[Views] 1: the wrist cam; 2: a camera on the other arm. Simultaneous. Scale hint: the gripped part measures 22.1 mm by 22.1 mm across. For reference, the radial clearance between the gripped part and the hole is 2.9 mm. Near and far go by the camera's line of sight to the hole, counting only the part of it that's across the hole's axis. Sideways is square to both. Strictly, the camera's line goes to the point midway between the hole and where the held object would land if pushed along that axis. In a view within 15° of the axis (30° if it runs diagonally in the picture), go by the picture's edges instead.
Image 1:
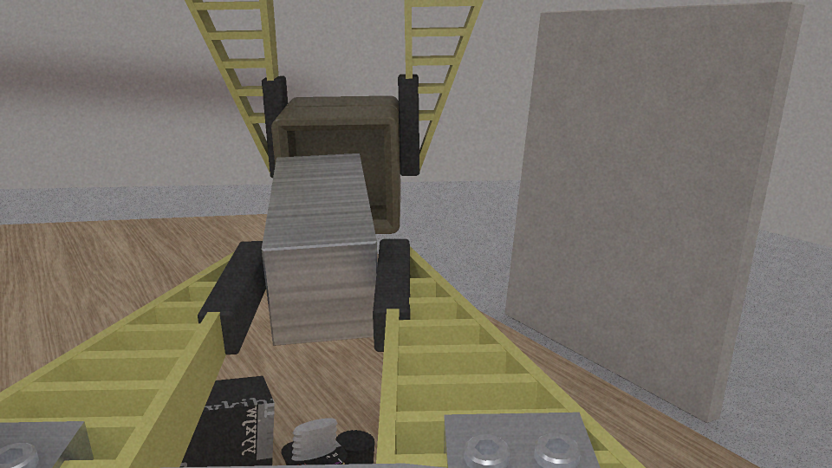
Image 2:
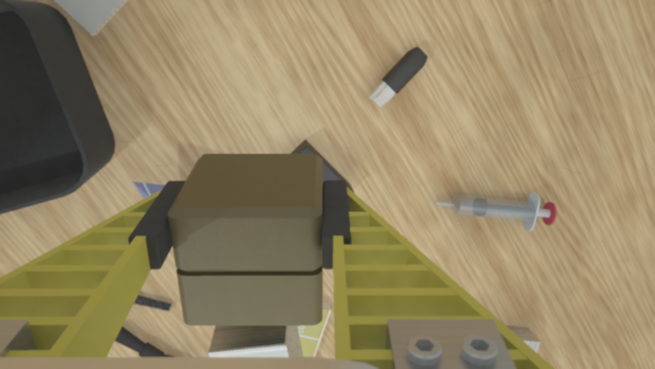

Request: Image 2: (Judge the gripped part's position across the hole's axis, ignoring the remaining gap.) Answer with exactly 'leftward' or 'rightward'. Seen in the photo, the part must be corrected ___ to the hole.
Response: rightward
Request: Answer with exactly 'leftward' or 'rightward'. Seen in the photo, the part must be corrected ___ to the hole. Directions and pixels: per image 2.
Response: rightward
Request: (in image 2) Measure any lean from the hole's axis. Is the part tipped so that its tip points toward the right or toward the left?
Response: Its tip points toward the left.
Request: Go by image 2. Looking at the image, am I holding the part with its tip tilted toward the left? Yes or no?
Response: Yes
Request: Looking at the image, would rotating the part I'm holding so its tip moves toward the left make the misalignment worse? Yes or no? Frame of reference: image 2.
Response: Yes
